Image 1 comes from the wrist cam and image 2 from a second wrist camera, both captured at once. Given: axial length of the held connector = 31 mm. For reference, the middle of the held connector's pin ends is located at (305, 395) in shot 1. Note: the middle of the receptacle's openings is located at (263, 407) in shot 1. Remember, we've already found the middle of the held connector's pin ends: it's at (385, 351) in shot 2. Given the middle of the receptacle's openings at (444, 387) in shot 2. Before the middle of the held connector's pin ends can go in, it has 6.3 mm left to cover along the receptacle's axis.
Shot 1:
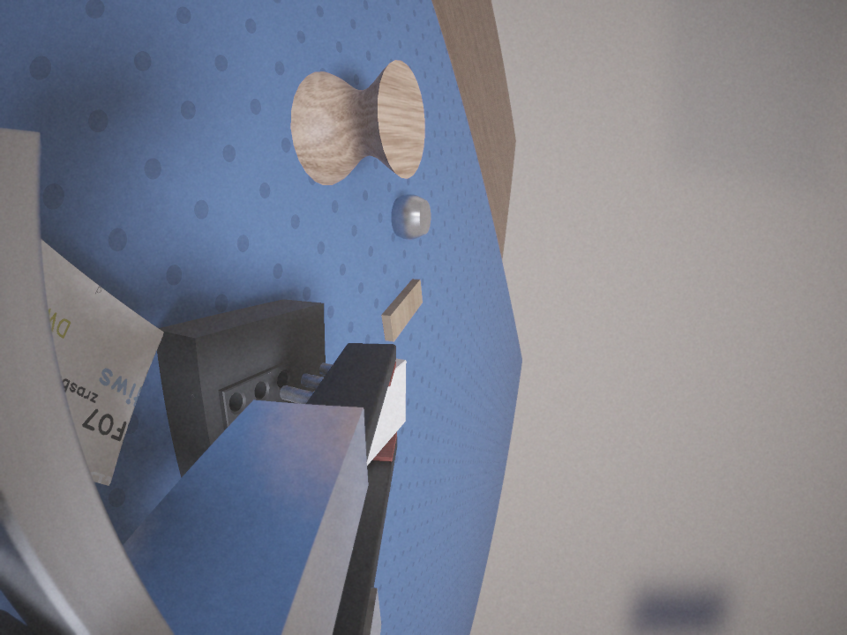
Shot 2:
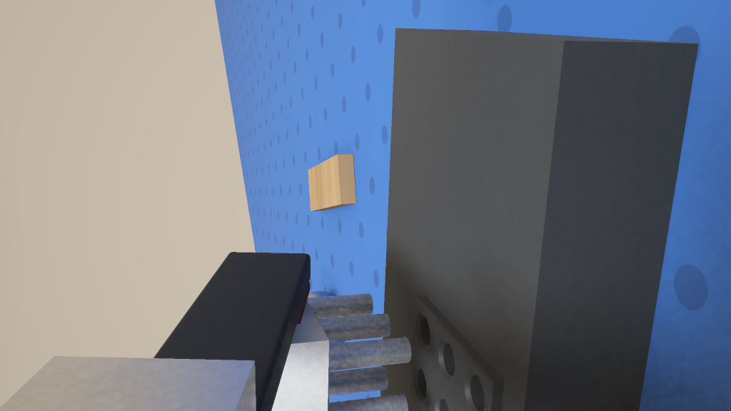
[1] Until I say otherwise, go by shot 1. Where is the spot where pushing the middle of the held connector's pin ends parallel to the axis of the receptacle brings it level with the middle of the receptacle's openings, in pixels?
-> (291, 392)
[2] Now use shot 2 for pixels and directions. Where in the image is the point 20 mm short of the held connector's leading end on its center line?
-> (291, 361)
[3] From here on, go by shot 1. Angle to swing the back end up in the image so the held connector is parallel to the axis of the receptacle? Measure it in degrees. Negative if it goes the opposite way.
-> 0.9
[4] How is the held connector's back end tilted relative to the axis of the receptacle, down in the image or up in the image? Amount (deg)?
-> down, 0.9 deg
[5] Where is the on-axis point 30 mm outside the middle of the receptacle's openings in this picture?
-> (339, 426)
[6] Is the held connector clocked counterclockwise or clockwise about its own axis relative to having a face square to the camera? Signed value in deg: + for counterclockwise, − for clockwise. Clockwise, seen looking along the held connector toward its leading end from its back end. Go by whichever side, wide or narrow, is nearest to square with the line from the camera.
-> 29.9
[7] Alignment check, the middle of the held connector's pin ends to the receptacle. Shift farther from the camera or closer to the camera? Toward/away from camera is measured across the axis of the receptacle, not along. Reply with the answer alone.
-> closer
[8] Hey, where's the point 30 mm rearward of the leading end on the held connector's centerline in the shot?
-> (380, 412)
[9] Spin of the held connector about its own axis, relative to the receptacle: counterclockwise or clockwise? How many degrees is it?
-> counterclockwise, 2.7 deg
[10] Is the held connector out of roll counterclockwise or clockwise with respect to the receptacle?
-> counterclockwise
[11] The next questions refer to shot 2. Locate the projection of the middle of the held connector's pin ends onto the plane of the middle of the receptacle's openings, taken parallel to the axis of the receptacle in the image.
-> (414, 348)
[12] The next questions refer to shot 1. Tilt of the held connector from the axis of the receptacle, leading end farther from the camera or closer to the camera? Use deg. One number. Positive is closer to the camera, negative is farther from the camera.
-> 0.5
